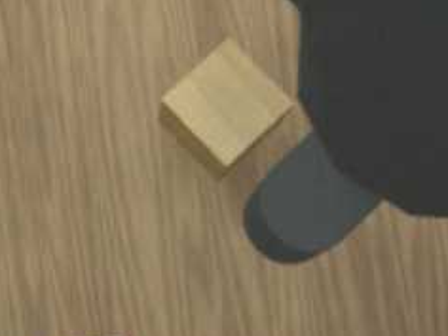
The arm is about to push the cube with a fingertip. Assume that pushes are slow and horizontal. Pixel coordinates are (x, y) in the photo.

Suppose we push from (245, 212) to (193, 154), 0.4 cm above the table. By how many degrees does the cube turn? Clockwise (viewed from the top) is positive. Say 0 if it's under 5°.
33
